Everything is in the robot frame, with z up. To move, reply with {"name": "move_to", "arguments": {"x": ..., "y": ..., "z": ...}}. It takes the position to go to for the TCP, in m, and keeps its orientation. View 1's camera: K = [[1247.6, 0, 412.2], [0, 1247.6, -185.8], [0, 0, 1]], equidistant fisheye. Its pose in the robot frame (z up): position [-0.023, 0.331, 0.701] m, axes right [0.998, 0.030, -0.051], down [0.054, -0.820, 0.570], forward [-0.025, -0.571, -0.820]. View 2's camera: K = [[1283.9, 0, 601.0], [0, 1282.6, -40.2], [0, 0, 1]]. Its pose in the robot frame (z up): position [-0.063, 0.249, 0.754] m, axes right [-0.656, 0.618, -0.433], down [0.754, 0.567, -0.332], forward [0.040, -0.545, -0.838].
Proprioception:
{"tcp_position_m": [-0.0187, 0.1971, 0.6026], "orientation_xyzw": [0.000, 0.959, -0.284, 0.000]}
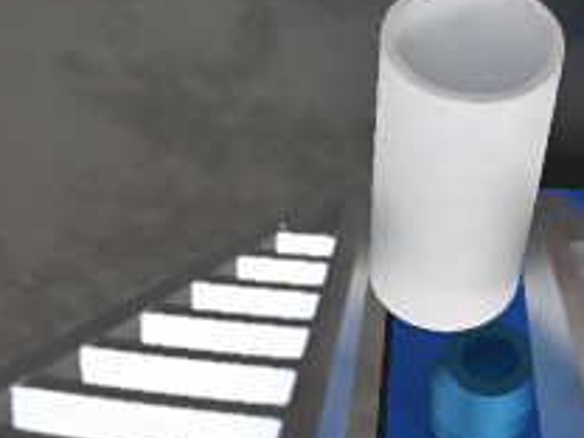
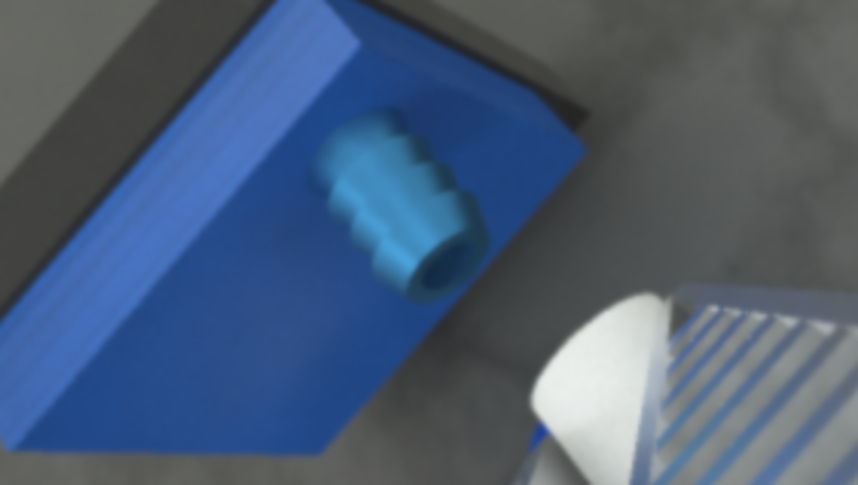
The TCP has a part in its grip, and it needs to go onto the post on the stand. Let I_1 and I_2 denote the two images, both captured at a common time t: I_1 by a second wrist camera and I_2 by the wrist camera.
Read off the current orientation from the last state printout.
[0.000, 0.959, -0.284, 0.000]
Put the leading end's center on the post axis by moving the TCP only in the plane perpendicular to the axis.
{"name": "move_to", "arguments": {"x": -0.0106, "y": 0.1971, "z": 0.6021}}
